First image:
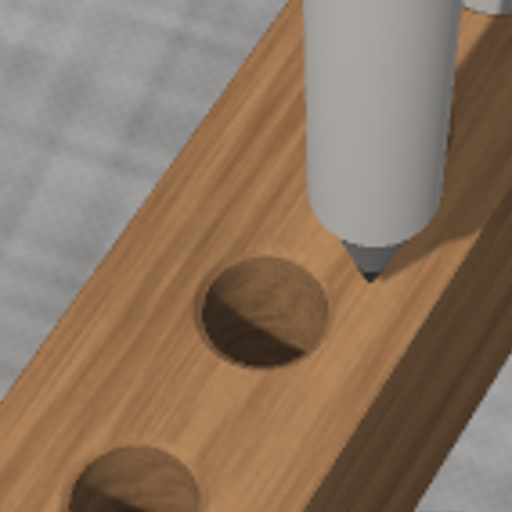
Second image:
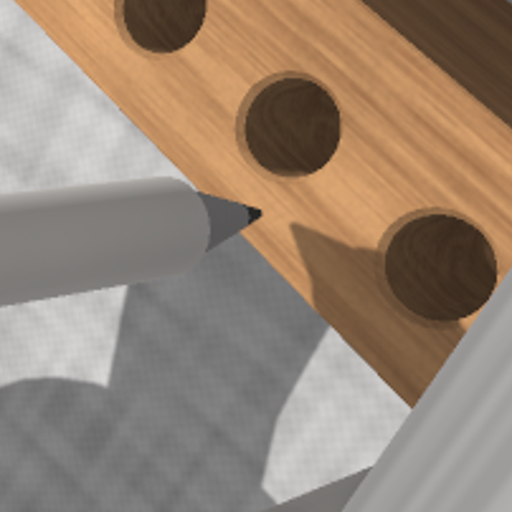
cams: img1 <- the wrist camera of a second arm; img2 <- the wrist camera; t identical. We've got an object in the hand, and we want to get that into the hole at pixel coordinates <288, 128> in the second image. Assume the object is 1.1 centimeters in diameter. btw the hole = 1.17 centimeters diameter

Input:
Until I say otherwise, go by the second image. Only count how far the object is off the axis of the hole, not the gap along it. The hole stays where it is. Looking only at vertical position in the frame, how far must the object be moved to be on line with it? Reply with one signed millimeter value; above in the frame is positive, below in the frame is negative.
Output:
+9.5 mm
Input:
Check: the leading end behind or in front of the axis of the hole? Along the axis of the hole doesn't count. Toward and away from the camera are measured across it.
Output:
Behind
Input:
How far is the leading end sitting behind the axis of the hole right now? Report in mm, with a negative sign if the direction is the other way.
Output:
2.6
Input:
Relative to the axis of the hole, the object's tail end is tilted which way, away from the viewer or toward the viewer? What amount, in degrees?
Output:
4.4° away
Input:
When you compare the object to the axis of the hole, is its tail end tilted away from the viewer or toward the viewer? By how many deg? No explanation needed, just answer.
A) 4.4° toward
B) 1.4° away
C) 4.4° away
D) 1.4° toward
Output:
C
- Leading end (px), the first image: (370, 277)
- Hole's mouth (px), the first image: (264, 306)
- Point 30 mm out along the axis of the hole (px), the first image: (242, 121)
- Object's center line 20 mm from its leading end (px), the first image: (375, 169)
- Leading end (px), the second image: (258, 213)
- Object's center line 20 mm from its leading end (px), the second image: (148, 229)
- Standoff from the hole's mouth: 4.1 mm
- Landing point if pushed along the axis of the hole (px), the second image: (276, 210)
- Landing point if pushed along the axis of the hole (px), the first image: (370, 299)
